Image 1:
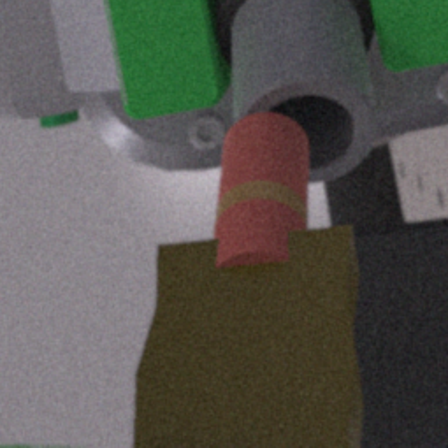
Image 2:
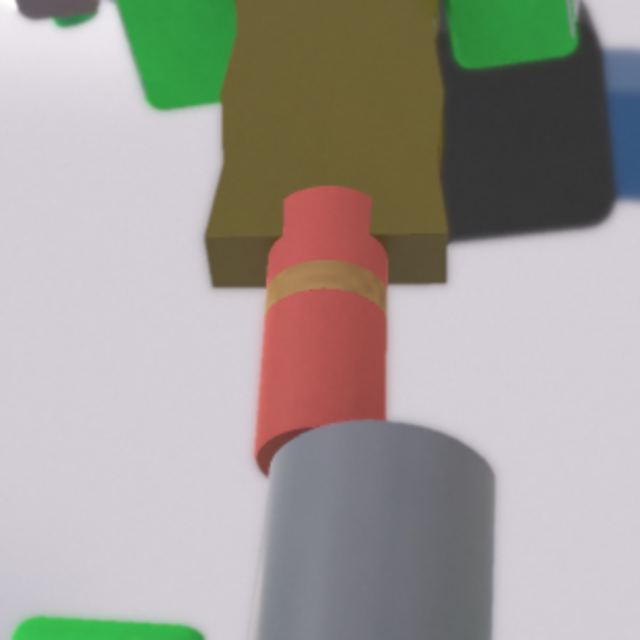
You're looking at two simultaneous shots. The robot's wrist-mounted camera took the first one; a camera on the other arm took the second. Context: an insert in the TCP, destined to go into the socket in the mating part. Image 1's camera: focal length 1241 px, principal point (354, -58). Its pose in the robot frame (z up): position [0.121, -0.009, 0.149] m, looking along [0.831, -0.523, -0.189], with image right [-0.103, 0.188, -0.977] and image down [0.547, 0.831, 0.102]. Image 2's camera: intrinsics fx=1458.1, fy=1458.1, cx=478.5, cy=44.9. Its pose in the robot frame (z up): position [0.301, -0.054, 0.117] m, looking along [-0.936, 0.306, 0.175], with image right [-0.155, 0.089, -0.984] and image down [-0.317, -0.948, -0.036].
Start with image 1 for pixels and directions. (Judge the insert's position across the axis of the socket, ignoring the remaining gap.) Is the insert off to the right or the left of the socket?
It's off to the left.

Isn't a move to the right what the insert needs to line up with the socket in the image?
Yes

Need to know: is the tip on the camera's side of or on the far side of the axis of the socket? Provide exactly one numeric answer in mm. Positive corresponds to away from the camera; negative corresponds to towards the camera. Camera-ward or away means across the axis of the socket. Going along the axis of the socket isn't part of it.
0.4

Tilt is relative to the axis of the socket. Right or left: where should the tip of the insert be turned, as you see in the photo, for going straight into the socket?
left

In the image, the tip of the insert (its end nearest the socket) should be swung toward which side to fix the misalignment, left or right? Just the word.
left

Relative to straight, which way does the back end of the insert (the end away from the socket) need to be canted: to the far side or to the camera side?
Far side

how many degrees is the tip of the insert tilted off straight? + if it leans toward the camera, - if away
-3°
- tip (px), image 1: (266, 144)
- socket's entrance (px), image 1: (306, 134)
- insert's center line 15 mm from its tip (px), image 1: (258, 270)
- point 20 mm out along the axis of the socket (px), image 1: (325, 314)
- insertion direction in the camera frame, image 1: [-0.10, -0.53, 0.84]
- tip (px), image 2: (320, 461)
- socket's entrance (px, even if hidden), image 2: (384, 473)
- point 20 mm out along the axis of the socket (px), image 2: (408, 185)
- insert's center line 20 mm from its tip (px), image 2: (331, 186)
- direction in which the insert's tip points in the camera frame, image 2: [0.04, 0.69, -0.72]
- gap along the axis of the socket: 0.5 mm
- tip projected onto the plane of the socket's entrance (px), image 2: (319, 469)
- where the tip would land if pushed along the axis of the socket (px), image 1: (266, 141)

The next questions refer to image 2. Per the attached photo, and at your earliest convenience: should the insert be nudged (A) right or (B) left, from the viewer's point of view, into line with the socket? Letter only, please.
A
